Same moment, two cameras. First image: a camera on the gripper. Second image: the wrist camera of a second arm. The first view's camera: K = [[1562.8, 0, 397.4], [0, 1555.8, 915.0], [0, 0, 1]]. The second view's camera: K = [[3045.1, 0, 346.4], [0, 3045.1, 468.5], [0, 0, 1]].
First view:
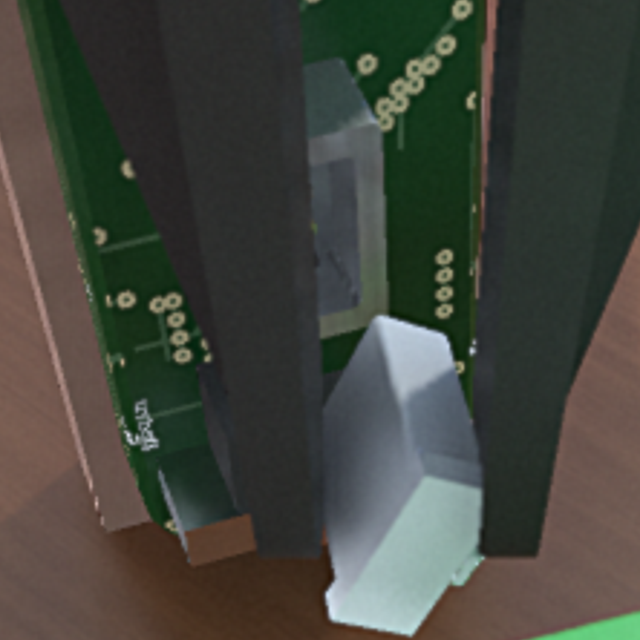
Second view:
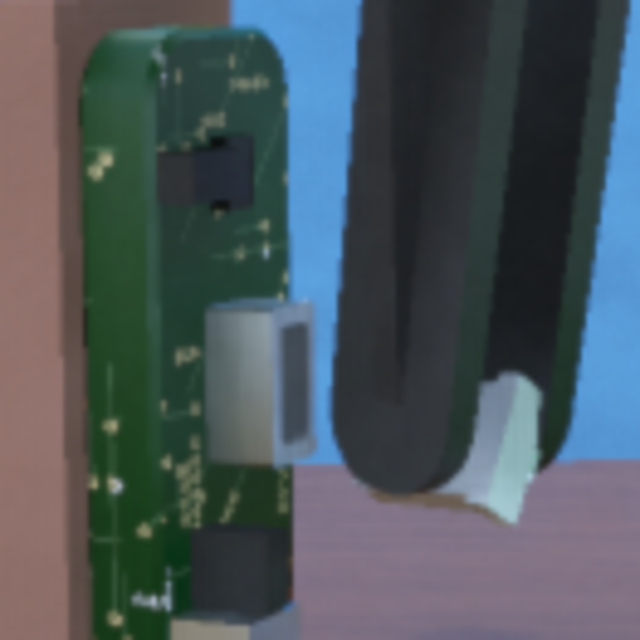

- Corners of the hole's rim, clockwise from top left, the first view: (269, 176), (354, 155), (362, 305), (284, 326)
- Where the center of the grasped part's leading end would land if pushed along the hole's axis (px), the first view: (331, 303)
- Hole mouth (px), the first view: (318, 244)
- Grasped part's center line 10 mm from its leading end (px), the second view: (476, 447)
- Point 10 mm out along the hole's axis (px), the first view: (371, 351)
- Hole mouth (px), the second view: (294, 383)
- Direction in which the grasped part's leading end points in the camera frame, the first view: [-0.19, -0.86, 0.48]
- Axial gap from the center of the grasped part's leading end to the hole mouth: 8.2 mm
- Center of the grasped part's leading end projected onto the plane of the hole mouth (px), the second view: (298, 433)
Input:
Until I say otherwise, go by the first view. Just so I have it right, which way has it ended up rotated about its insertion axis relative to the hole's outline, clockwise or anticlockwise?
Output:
Clockwise
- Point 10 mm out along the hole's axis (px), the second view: (396, 389)
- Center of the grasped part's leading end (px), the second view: (380, 438)
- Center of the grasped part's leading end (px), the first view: (373, 388)
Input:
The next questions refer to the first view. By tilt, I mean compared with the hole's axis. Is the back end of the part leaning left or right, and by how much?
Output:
Left, 8°
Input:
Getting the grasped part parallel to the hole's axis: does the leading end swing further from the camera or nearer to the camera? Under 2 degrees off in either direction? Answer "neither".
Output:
Nearer
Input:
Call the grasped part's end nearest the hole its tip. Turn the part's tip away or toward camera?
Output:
toward
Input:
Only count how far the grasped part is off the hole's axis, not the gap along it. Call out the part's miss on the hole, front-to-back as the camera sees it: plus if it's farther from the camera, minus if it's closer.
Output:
+4.6 mm
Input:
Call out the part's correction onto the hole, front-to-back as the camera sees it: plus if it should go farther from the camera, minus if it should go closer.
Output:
-4.6 mm
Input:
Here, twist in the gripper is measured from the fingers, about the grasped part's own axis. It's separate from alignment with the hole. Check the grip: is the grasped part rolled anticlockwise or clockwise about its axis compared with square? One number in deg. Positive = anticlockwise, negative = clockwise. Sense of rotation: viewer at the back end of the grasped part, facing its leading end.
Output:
-27
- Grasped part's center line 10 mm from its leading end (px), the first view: (404, 507)
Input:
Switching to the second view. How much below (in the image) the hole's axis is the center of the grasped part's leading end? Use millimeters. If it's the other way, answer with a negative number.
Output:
4.4
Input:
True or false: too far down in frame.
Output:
True
